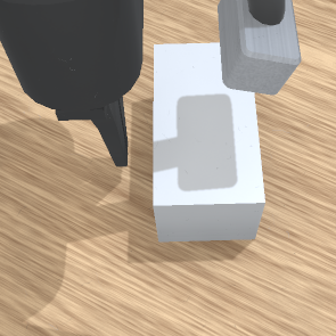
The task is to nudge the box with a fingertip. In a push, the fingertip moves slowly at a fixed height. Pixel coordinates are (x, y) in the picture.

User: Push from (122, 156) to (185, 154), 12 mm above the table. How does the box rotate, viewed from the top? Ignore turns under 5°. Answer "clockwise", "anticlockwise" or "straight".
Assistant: straight
